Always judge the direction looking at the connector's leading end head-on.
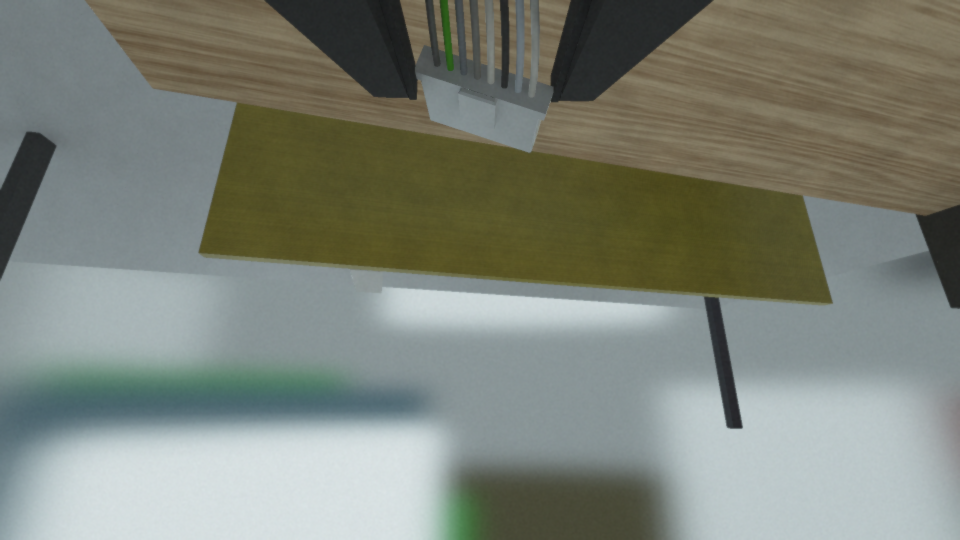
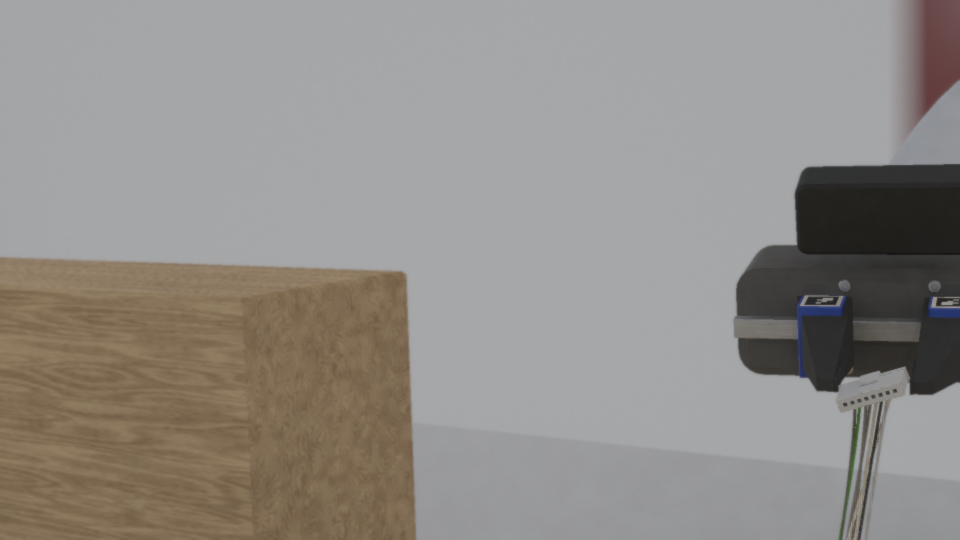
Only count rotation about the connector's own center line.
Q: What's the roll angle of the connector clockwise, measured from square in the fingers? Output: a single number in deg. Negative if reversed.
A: -18.6
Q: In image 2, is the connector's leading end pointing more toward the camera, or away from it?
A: Toward
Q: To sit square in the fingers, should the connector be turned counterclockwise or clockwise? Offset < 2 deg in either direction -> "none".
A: Clockwise
